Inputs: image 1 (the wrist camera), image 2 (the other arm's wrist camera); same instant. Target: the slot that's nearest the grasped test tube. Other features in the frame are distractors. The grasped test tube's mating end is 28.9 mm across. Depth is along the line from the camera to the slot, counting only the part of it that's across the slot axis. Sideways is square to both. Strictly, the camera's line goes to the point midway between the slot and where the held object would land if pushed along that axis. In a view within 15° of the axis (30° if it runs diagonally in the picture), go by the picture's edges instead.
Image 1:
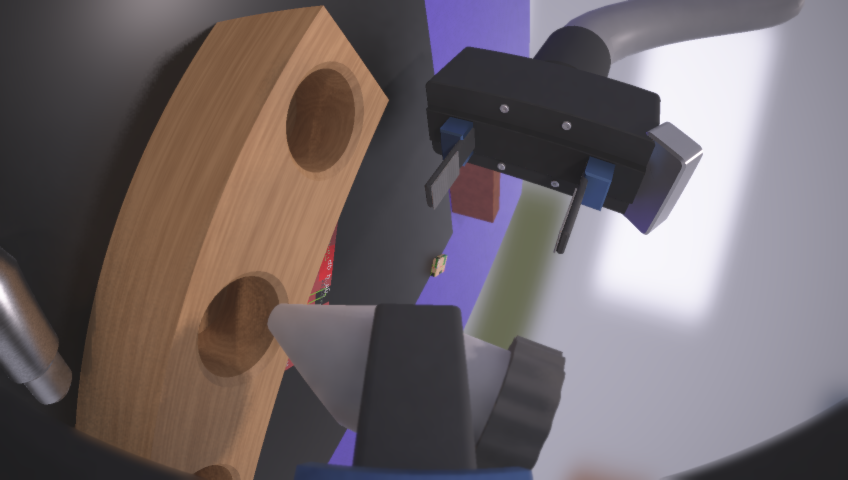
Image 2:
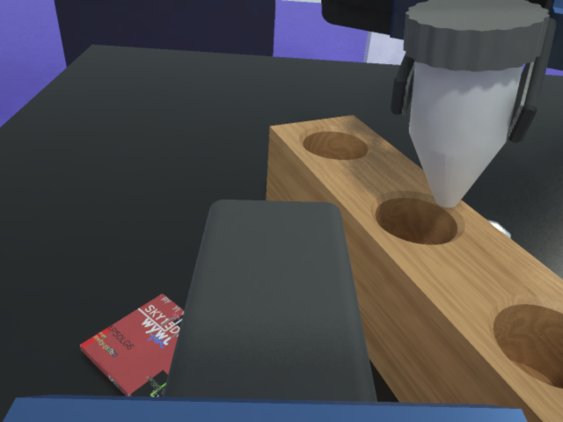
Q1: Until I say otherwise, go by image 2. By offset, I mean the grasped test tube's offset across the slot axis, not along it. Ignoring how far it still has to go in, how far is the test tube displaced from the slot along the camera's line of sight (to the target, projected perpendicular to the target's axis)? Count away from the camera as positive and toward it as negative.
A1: -3.5 mm
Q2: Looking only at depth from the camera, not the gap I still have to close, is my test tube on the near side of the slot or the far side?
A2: It's on the near side.
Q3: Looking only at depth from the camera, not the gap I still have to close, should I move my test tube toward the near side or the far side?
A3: Toward the far side.
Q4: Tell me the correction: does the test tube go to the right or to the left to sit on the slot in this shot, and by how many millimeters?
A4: To the left, 8.2 millimeters
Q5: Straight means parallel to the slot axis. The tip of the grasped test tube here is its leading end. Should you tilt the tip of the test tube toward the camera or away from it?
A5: toward
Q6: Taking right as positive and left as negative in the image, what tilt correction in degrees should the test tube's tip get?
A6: -6.8°
